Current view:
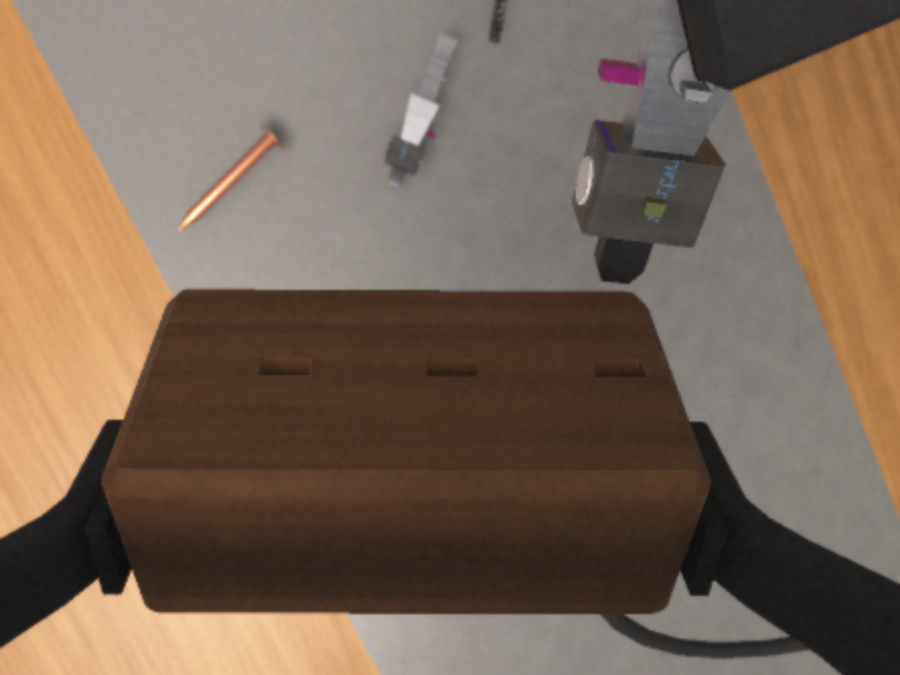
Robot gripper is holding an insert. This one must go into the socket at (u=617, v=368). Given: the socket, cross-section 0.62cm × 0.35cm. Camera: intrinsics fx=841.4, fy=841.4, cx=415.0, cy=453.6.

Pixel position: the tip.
(613, 278)
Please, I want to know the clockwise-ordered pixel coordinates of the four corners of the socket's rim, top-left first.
(590, 359), (639, 359), (645, 377), (595, 376)
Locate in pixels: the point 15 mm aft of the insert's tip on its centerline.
(650, 164)
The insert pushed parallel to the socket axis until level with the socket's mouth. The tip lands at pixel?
(605, 321)
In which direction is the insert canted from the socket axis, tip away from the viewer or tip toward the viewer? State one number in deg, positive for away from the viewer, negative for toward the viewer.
-3
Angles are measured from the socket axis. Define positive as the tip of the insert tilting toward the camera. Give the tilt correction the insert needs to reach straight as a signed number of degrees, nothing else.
-3
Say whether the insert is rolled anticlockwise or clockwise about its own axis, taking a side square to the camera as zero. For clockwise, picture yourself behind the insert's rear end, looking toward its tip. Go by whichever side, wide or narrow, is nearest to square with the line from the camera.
Anticlockwise
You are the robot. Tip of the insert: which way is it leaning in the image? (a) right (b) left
b
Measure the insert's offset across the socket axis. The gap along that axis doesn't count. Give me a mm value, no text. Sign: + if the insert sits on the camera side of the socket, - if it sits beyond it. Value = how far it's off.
-10
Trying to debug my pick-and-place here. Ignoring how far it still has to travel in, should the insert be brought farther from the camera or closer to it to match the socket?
Closer
